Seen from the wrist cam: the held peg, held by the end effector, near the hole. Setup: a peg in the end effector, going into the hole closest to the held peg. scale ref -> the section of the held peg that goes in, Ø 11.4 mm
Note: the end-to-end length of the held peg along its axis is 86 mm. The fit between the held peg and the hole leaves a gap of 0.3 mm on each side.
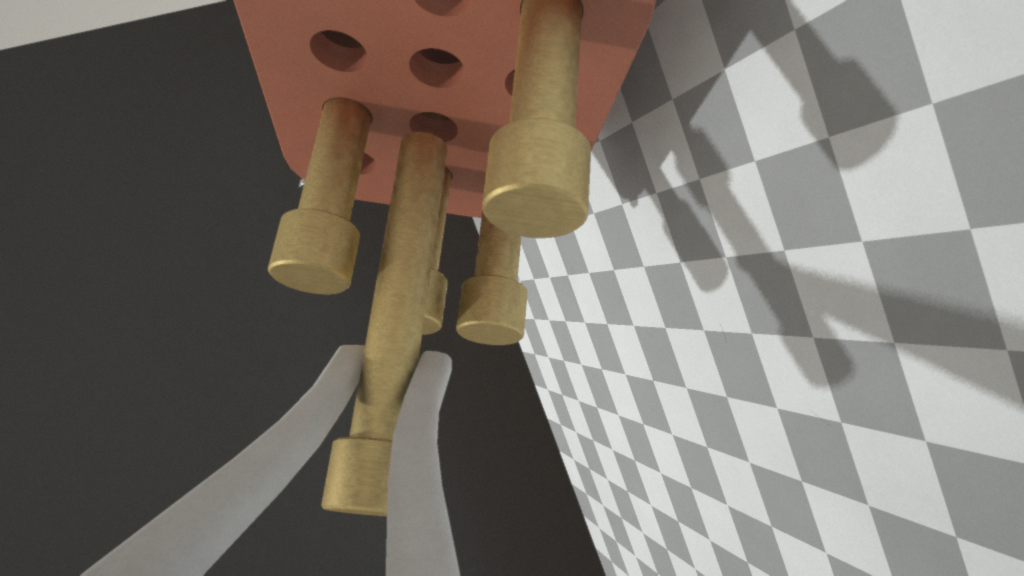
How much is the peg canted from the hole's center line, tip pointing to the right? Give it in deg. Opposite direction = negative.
-1

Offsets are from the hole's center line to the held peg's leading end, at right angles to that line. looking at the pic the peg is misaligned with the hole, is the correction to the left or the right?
to the right

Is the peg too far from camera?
Yes

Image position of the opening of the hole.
[433, 127]

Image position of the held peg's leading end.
[425, 139]

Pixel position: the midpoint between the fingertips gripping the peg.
[396, 356]

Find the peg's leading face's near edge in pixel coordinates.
[426, 130]

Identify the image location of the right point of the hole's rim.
[457, 132]

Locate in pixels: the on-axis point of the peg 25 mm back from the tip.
[411, 229]

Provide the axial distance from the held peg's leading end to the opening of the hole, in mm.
3.2

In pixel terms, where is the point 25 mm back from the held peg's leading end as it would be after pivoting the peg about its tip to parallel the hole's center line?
[410, 229]

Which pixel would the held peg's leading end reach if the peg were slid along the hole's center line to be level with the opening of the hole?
[427, 129]
